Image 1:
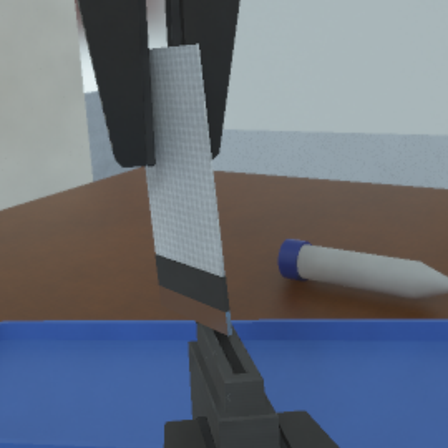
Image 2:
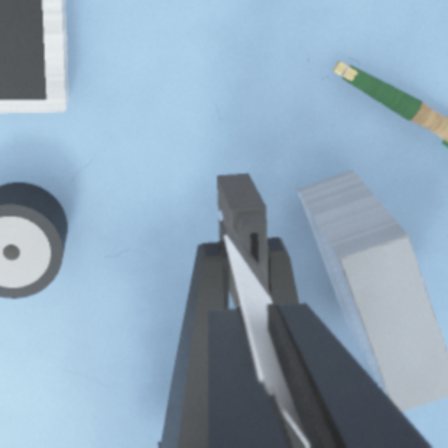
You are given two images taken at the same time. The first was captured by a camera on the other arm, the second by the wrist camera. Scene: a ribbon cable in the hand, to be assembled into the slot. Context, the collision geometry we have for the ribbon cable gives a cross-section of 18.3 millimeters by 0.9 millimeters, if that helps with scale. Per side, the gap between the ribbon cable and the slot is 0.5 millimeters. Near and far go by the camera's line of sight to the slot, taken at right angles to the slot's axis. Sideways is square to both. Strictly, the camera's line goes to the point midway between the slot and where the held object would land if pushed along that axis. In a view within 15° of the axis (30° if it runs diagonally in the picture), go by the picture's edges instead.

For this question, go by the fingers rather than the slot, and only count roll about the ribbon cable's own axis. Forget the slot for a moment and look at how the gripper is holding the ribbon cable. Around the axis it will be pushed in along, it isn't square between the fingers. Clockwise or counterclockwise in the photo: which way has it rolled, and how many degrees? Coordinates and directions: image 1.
counterclockwise, 30 degrees

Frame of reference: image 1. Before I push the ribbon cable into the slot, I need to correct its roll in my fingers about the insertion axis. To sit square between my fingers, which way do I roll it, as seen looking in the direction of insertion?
Clockwise

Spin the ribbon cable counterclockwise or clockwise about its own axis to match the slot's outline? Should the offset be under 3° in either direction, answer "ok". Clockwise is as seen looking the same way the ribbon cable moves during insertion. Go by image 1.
Clockwise

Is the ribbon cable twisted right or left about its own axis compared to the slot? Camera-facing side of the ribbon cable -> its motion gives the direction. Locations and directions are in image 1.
Right

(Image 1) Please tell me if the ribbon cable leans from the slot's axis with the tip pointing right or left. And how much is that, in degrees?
Right, 3°

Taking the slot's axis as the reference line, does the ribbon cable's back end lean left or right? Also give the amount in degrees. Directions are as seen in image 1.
Left, 3°

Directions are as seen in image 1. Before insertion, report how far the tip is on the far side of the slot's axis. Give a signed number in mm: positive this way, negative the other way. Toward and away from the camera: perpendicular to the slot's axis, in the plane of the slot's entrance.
7.7

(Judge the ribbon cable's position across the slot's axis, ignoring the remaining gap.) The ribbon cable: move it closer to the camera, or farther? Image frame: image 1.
Closer
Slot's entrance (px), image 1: (226, 344)
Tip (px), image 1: (194, 319)
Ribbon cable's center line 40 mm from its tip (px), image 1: (168, 95)
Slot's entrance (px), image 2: (255, 270)
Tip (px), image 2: (240, 241)
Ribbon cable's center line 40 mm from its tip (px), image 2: (280, 380)
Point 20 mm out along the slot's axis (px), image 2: (280, 331)
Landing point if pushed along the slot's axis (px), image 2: (239, 239)
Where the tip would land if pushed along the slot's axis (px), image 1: (194, 324)
